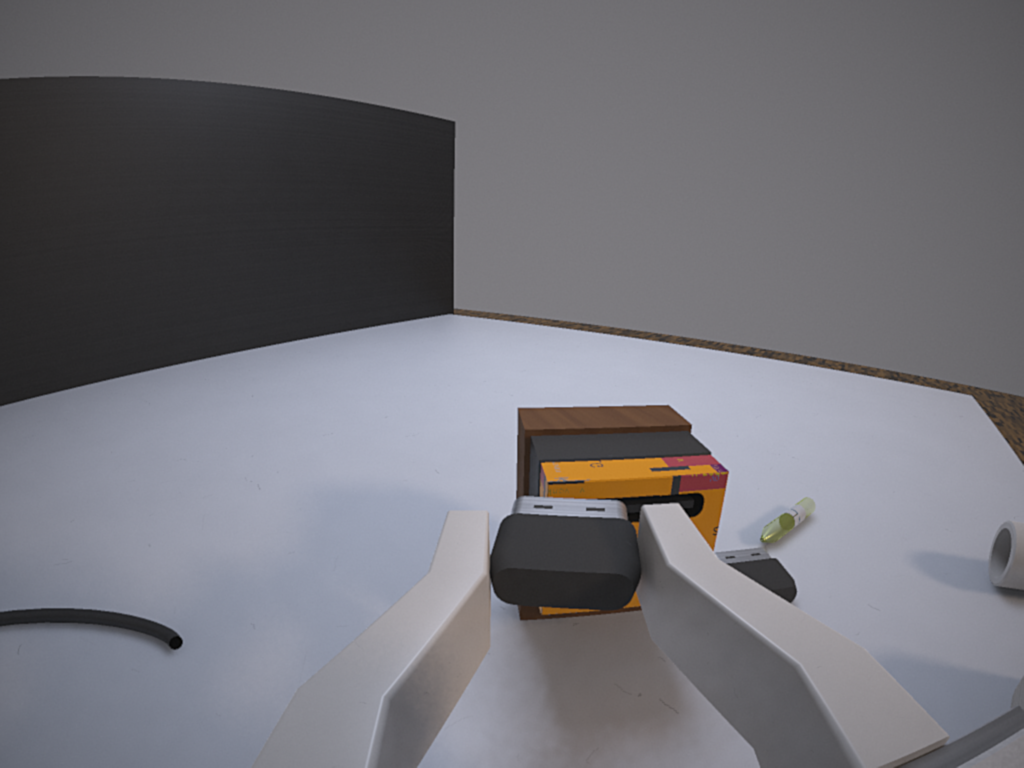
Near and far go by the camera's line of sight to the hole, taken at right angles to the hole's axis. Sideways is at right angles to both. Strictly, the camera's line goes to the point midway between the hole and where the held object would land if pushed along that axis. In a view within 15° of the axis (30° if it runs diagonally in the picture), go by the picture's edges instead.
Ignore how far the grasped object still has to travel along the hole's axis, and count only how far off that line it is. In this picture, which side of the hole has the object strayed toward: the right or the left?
It has strayed toward the left.
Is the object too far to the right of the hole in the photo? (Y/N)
N
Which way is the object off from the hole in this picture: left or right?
left
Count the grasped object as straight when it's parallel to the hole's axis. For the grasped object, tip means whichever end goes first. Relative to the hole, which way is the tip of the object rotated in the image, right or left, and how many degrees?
Right, 12 degrees
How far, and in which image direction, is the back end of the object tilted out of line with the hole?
12° to the left
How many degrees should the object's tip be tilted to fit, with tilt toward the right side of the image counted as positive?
-12°
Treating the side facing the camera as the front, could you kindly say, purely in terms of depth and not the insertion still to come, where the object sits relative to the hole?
In front of it
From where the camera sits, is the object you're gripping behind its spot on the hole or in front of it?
In front
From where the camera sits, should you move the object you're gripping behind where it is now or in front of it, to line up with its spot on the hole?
Behind
